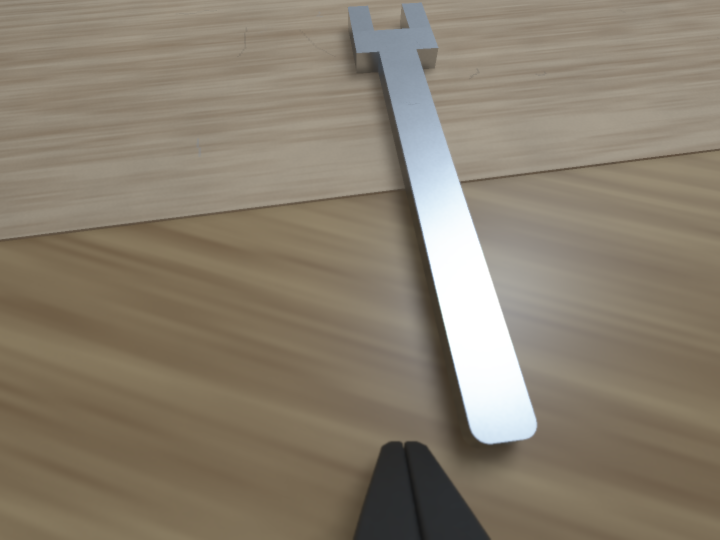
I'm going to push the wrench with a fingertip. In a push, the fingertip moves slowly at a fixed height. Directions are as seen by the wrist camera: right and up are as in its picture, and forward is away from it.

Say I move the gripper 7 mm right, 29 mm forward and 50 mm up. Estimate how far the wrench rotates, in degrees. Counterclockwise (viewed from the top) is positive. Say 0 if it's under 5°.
0
